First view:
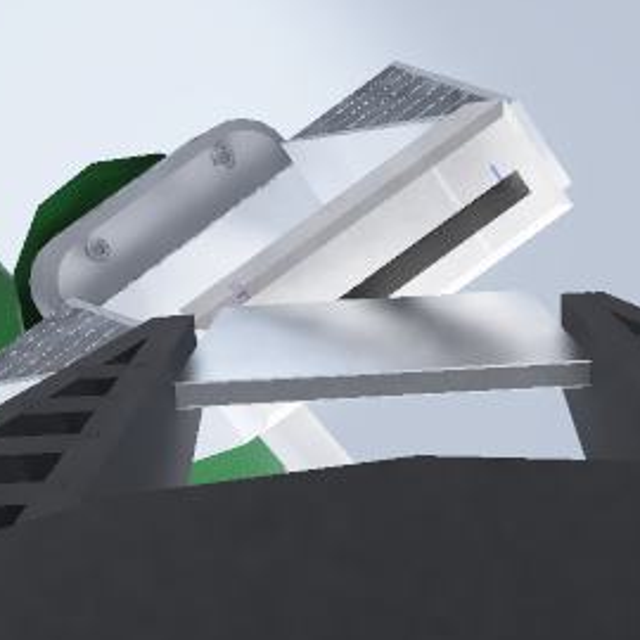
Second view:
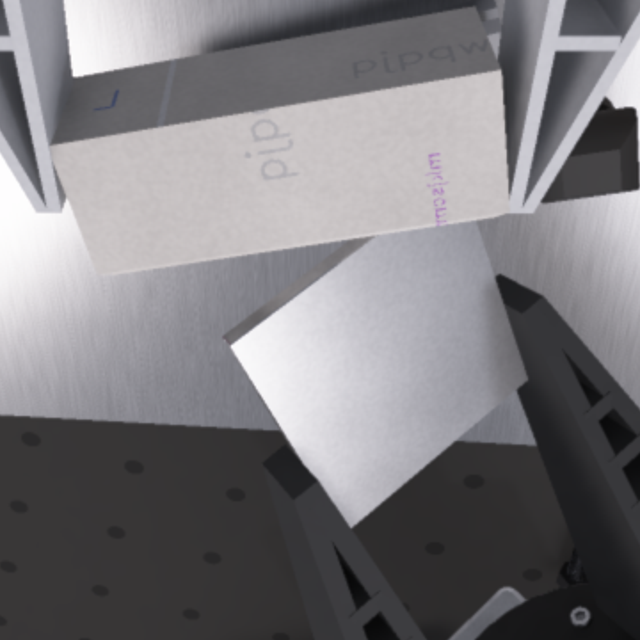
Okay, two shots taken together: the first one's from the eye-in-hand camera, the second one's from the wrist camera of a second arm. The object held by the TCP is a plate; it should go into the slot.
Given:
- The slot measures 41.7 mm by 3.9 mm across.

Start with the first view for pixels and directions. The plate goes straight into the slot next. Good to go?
Not yet. Tilt the plate's back end 11° right and 2° up in the image, pivoting on its leading end. Roll it 31° counterclockwise, as seen from its back end. Move the plate 5 mm right and 5 mm up in the image. Then guide it straight in.
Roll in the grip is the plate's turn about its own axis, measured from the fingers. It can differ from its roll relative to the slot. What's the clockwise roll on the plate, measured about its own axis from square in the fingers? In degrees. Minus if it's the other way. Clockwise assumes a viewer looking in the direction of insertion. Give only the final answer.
0
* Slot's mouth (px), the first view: [402, 269]
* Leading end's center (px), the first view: [375, 307]
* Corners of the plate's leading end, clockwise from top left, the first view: [223, 306], [527, 289], [528, 308], [224, 326]
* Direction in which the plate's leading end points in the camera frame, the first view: [0.02, -0.16, 0.99]
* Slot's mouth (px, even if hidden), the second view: [288, 223]
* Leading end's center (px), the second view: [343, 251]
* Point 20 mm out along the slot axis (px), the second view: [313, 331]
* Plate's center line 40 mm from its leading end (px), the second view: [422, 422]
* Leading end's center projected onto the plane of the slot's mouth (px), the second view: [337, 219]
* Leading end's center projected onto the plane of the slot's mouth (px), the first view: [367, 303]
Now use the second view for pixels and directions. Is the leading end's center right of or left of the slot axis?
Right
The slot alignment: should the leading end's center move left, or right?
Left
